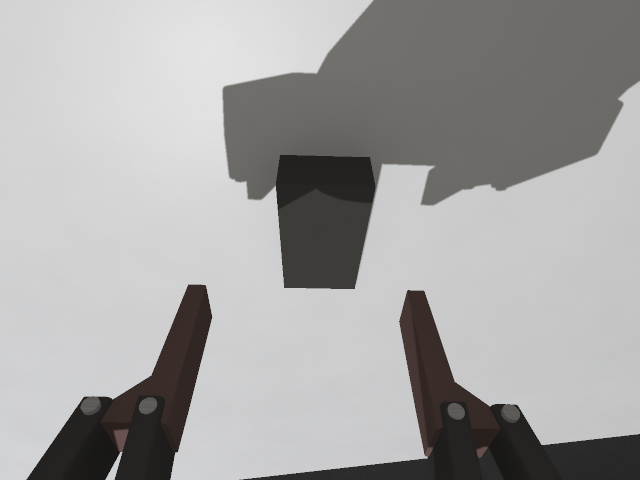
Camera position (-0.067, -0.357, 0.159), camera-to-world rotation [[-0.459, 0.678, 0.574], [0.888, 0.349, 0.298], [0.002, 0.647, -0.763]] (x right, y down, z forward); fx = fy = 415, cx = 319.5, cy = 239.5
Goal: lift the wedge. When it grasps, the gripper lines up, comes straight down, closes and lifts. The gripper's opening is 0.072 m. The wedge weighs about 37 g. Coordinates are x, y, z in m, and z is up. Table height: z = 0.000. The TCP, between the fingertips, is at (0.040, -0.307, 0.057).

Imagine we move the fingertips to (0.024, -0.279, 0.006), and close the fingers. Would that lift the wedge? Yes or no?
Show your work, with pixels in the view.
Open fingertips: (299, 214) and (454, 219)
Their height above the table: 0.006 m
Way in: a finger hits the wedge at (284, 215).
Answer: No

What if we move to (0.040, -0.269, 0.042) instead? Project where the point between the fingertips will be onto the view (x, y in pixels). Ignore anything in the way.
(386, 303)

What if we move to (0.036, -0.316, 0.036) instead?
(291, 251)

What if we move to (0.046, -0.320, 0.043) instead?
(270, 275)

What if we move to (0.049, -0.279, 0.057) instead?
(358, 338)
